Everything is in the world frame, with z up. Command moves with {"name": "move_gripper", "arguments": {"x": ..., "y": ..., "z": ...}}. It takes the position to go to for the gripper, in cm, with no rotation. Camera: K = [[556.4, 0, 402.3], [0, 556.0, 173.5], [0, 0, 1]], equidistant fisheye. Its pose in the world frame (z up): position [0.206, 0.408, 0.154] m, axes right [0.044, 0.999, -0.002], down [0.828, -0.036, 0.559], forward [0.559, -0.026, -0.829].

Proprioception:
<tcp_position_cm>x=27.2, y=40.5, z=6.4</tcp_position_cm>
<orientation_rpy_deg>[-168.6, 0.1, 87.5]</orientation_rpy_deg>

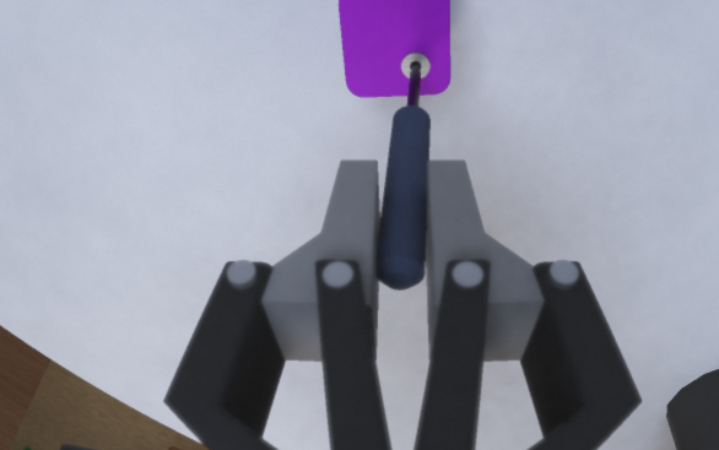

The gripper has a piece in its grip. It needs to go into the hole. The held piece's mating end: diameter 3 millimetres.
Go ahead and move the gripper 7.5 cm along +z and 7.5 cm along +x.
{"name": "move_gripper", "arguments": {"x": 34.7, "y": 40.5, "z": 13.9}}
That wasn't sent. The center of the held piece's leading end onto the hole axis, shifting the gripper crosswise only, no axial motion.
{"name": "move_gripper", "arguments": {"x": 27.2, "y": 40.5, "z": 6.4}}
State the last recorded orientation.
[-168.6, 0.1, 87.5]
